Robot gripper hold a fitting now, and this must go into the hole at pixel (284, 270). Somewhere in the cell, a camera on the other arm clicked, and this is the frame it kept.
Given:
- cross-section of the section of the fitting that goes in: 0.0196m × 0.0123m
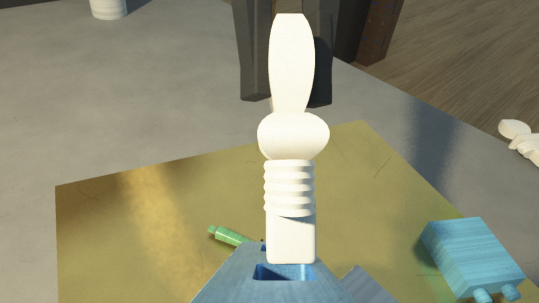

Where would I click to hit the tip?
(289, 254)
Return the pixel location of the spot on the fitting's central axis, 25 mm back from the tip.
(288, 160)
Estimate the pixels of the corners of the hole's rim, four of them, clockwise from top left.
(256, 263), (309, 263), (320, 280), (251, 280)
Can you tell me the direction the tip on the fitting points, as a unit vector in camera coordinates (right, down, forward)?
[0.00, 1.00, -0.05]
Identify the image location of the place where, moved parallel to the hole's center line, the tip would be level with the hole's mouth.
(289, 258)
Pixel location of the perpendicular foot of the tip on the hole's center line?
(284, 265)
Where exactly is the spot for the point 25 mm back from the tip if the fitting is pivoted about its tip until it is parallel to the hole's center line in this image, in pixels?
(288, 161)
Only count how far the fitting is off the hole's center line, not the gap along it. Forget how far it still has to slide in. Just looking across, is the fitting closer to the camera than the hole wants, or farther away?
farther away
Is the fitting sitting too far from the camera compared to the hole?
Yes
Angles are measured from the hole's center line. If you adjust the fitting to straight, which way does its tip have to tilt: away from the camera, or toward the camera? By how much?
Toward the camera, 6 degrees
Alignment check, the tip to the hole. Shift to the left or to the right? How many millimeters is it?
1.3 mm left
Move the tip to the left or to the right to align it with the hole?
Left
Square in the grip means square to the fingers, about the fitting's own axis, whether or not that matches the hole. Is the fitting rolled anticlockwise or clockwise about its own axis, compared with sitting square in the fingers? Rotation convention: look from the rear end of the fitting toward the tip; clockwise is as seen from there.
Clockwise
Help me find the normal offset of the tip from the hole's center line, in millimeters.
17.9
